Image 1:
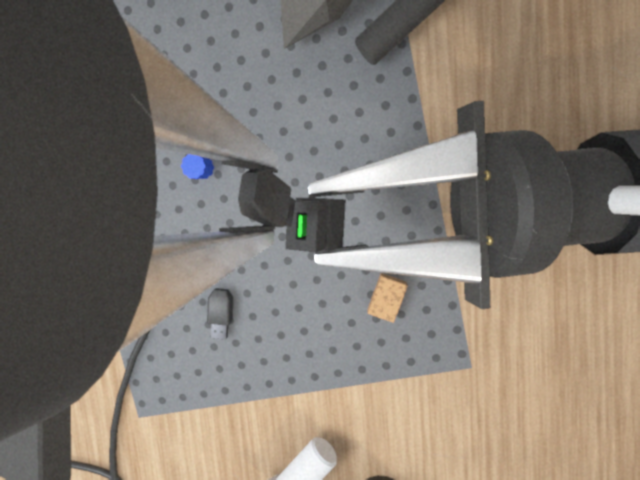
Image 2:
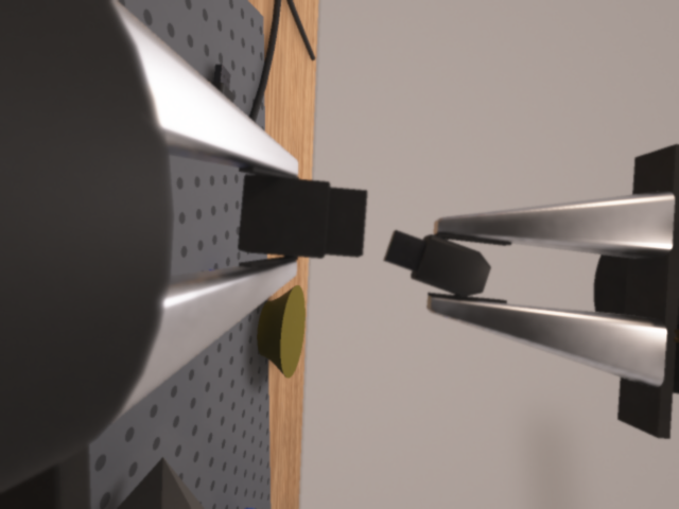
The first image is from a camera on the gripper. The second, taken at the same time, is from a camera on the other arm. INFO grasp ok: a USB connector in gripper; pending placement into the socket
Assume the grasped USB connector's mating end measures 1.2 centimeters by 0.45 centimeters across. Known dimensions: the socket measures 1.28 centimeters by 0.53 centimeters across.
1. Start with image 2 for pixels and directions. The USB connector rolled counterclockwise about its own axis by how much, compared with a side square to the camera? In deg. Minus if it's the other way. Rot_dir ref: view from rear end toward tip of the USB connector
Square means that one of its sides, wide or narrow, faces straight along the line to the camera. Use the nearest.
-7
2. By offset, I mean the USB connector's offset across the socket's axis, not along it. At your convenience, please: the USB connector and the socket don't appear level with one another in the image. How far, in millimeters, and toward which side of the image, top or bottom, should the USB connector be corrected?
Toward the top, 6.4 mm
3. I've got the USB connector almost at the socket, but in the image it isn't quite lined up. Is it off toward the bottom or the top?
bottom
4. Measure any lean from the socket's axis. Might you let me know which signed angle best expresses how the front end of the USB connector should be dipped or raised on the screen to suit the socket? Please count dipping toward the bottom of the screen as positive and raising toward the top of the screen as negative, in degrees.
+15°
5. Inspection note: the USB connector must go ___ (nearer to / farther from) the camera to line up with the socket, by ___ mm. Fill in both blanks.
Nearer to, 1.3 mm
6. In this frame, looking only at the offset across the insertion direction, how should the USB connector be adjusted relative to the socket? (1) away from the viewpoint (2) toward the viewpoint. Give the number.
2
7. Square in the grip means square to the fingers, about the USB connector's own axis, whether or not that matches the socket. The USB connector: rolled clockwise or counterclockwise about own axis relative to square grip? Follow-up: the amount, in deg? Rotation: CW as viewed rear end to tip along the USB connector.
0°
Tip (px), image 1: (289, 213)
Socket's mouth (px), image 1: (301, 226)
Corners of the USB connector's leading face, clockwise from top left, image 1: (286, 199), (295, 199), (291, 227), (282, 226)
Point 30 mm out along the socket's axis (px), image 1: (272, 231)
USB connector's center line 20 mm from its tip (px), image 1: (269, 201)
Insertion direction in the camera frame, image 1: [0.32, -0.10, 0.94]
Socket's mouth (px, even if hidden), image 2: (363, 225)
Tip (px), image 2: (389, 245)
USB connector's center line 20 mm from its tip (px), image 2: (439, 263)
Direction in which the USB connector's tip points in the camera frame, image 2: [-0.94, -0.34, -0.04]
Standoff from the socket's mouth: 10.3 mm
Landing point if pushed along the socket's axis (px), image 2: (361, 243)
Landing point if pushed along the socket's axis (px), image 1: (298, 212)
